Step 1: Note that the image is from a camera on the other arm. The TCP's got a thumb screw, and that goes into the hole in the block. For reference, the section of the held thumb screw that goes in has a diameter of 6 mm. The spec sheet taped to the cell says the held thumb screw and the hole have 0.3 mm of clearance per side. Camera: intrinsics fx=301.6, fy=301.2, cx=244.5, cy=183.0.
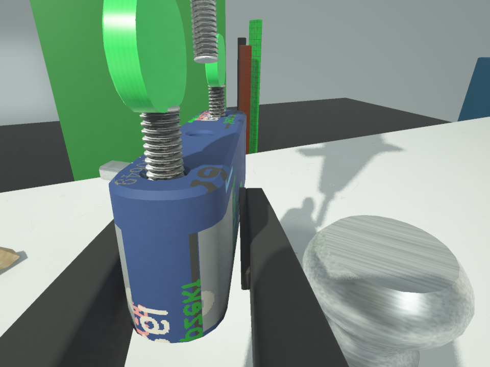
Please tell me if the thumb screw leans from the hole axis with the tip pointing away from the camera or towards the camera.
Towards
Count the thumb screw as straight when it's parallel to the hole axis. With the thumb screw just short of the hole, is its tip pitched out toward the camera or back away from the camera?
Out toward the camera
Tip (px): (206, 60)
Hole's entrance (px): (201, 133)
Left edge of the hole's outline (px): (187, 133)
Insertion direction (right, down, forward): [-0.01, 0.93, 0.36]
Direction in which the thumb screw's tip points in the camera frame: [0.04, 0.98, 0.17]
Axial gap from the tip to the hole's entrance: 16.9 mm
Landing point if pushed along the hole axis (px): (208, 132)
